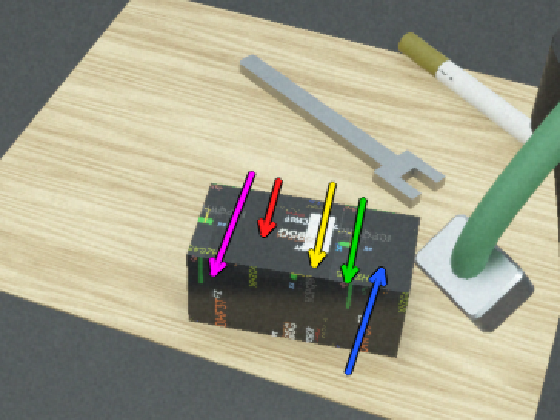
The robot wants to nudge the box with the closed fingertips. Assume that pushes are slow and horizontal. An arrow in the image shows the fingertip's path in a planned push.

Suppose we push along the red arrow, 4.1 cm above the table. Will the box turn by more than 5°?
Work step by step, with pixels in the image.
The push goes from [278, 180] to [263, 234].
In the image, it goes mostly down.
The center of mass is at [302, 269]. Projected to the push's height, it's at [304, 253].
The push's line passes left of the center of mass.
Pushing down, left of the center of mass, turns it counterclockwise.
Answer: Yes
